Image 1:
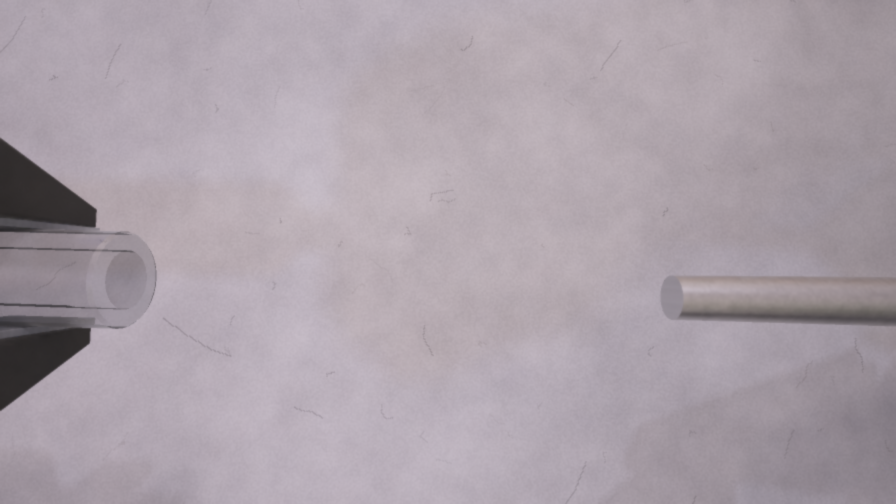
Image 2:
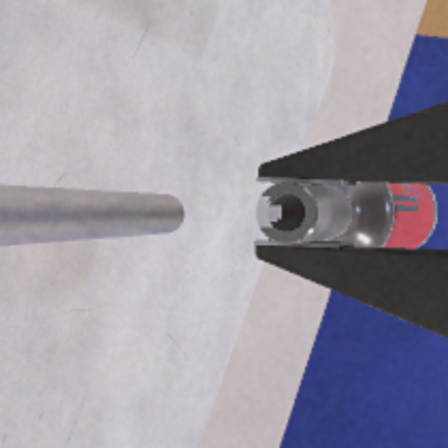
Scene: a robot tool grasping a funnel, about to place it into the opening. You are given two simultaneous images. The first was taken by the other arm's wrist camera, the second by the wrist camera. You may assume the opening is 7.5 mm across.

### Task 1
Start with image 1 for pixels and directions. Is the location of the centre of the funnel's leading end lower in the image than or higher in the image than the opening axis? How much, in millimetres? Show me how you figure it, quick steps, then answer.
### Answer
Leading end at x=671, y=297, opening at x=127, y=279
Gap along the axis ≈ 66.4 mm
Pushed straight in, it lands at x=115, y=281
Its miss has a component of 1.6 px toward the bottom of the picture
Scale that way ≈ 8.12 px/mm
Offset = 1.6 / 8.12 = 0.2 mm
=> 0.2 mm lower

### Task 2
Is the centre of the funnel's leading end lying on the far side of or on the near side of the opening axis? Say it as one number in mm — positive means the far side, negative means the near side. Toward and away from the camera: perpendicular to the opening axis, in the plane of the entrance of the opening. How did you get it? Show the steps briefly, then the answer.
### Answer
Image 1: leading end at x=671, y=297, opening at x=127, y=279
Image 2: leading end at x=165, y=213, opening at x=286, y=212
Let g be the gap along the axis, d the offset away from image 1's camera, and s the offset downward in image 1
s ≈ 0.2 mm
In image 1 it looks 52.6 mm out along the axis: 0.81 g + 0.59 d = 52.6
In image 2 it looks 15.2 mm out along the axis: 0.26 g + 0.96 d - 0.09 s = 15.2
Solving: g = 66.5 mm, d = -2.2 mm
=> -2.2

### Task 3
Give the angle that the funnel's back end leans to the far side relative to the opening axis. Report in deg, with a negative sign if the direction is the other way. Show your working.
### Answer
If it were straight, the funnel would be seen about 112° from end-on
It's seen about 118° from end-on
Its back end leans 118 - 112 = 6° to the far side, so its leading end points to the near side
=> 6

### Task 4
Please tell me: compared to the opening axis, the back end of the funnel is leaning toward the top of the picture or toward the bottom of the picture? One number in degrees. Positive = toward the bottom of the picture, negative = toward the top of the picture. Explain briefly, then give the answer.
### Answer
Leading end at x=671, y=297
20 mm back along its center line: x=835, y=300
If it were straight, that would be at x=850, y=302
The difference has a component of 1.8 px toward the top of the picture
At about 8.65 px/mm, that's 1.8 / 8.65 = 0.2 mm
Its back end leans asin(0.2 / 20) = 1° that way, so its leading end points toward the bottom of the picture
=> -1
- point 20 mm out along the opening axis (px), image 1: x=283, y=284
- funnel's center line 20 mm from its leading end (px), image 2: x=78, y=214
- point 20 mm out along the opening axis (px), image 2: x=255, y=213
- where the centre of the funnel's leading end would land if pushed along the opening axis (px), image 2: x=297, y=212

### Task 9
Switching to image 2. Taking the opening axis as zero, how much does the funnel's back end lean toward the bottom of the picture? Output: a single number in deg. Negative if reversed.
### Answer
0

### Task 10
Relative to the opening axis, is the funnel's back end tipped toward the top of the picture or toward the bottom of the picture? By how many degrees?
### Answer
0 degrees
